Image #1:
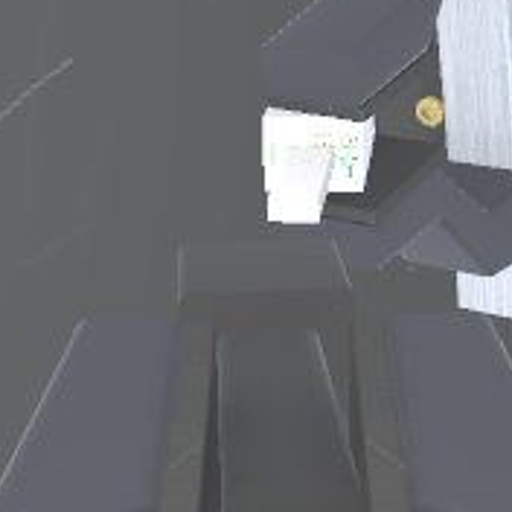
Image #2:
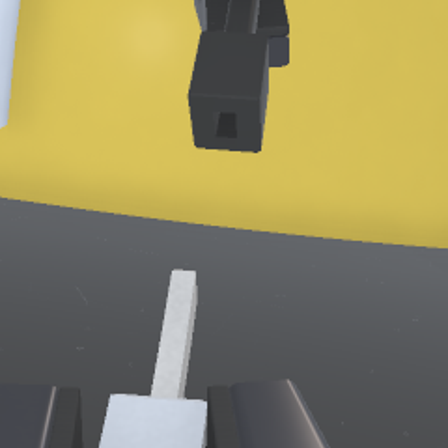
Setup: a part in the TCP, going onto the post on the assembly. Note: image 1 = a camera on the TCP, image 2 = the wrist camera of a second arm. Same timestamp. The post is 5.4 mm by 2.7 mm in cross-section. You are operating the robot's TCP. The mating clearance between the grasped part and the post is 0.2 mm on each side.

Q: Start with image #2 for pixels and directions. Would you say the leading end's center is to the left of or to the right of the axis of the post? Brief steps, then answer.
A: Leading end at [225, 125], post at [185, 281]
Gap along the axis ≈ 28.1 mm
Pushed straight on, it lands at [209, 278]
Its miss has a component of 23.4 px to the right
Scale that way ≈ 8.47 px/mm
Offset = 23.4 / 8.47 = 2.8 mm
=> Right
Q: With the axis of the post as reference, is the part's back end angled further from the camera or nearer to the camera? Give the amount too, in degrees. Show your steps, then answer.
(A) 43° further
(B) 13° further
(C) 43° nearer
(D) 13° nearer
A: Leading end at [225, 125]
20 mm back along its center line: [241, 27]
If it were straight, that would be at [232, 47]
The difference has a component of 22.5 px nearer to the camera
At about 5.15 px/mm, that's 22.5 / 5.15 = 4.4 mm
Its back end leans asin(4.4 / 20) = 13° that way, so its leading end points further from the camera
=> D
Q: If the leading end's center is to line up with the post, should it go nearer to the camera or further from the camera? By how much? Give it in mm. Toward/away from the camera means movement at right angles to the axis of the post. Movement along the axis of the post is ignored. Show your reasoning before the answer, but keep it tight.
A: Image #2: leading end at [225, 125], post at [185, 281]
Image #1: leading end at [258, 297], post at [292, 211]
Let g be the gap along the axis, d the offset away from image #2's camera, and s the offset to the right in image #2
s ≈ 2.8 mm
In image #2 it looks 22.8 mm out along the axis: 0.79 g - 0.62 d + 0.01 s = 22.8
In image #1 it looks -0.1 mm across the axis (right is positive): -0.9 d - 0.44 s = -0.1
Solving: g = 27.8 mm, d = -1.3 mm
=> 1.3 mm further
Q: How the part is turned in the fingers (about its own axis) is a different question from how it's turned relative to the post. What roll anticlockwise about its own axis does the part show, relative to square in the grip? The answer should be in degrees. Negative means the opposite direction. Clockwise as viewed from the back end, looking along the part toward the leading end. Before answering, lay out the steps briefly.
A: Across its leading end, its midline runs from [190, 122] to [260, 127]
Square in the fingers, that would run from [190, 122] to [260, 127]
So it's rolled about 0°
=> 0
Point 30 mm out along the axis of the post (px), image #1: [245, 337]
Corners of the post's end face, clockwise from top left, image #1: [271, 204], [312, 205], [312, 219], [272, 218]
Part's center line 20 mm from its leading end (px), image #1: [274, 396]
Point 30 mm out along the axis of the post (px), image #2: [206, 121]
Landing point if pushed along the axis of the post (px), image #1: [299, 186]
